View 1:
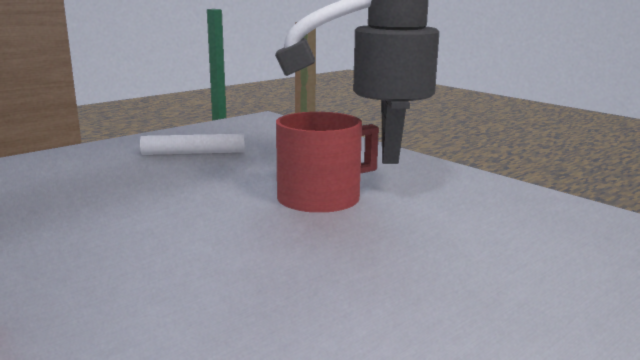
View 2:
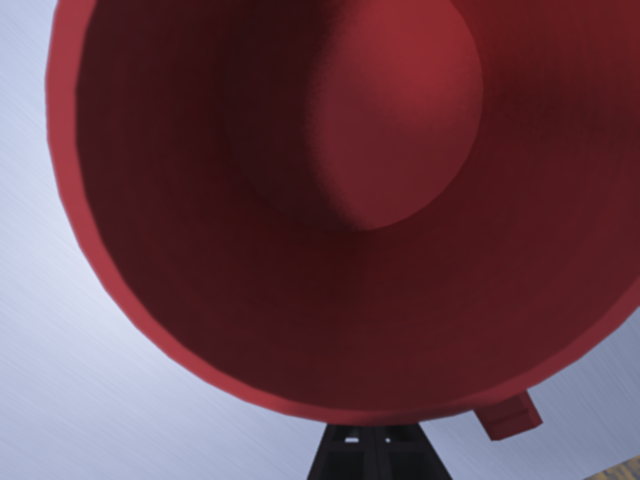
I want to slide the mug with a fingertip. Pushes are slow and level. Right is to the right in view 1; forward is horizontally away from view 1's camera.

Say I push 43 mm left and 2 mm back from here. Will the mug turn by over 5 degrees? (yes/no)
no
